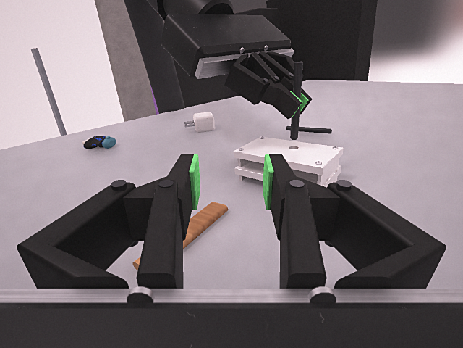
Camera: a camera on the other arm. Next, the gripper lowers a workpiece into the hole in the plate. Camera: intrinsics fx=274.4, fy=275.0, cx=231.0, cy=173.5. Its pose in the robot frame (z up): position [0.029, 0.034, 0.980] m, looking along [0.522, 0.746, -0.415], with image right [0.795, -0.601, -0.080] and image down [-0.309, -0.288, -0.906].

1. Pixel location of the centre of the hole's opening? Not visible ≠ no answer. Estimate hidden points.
[293, 147]

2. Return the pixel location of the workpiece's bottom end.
[293, 139]

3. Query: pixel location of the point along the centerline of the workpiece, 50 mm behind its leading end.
[297, 82]

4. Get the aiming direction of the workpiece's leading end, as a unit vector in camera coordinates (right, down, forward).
[0.02, 0.93, 0.37]

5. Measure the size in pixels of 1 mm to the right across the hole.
1.1

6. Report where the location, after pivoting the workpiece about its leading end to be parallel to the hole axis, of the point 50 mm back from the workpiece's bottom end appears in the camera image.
[294, 82]

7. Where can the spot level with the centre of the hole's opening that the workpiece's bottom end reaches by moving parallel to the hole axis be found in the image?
[293, 147]

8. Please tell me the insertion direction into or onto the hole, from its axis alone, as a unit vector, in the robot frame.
[0.00, 0.00, -1.00]

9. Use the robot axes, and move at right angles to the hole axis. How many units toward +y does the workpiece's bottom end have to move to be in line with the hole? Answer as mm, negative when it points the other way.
+0.1

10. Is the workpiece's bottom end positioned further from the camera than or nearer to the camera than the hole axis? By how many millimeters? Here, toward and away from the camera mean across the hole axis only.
Hard to tell from this view: probably between 5.0 mm nearer and 7.0 mm further. A closer look or another angle would help.

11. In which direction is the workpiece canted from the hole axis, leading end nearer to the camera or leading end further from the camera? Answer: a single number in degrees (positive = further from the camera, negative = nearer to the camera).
-3

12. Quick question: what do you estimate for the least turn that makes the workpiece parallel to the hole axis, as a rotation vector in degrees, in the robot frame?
[0, -4, 0]

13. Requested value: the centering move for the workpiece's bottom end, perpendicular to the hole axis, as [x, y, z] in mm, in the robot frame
[0.1, 0.1, 0.0]

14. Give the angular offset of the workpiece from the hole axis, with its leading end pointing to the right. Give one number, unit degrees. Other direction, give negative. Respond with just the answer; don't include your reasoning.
-3

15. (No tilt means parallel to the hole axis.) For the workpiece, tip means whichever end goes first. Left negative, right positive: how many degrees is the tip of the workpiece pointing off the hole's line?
-3°
